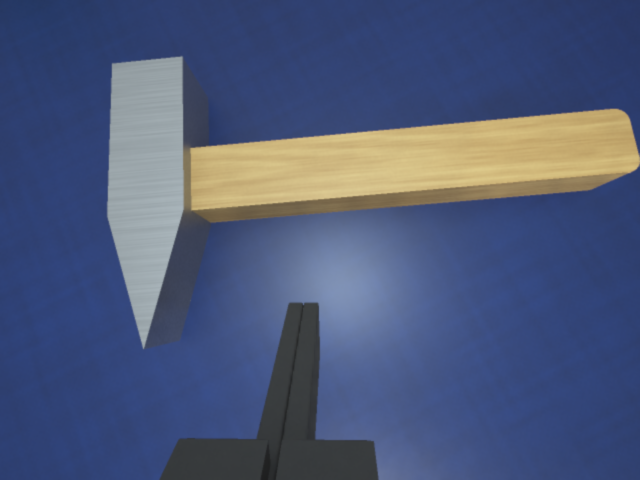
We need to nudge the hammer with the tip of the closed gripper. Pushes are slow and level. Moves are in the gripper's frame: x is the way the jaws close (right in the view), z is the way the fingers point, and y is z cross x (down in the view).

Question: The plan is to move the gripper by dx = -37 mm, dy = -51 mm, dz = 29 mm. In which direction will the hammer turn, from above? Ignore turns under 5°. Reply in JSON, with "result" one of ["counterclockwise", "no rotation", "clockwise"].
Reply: {"result": "counterclockwise"}

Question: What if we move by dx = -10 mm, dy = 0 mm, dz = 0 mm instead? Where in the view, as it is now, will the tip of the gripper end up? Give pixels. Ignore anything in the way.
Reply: [272, 326]

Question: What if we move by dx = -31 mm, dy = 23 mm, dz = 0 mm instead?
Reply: [218, 384]

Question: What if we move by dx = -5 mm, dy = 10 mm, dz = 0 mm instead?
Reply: [291, 353]
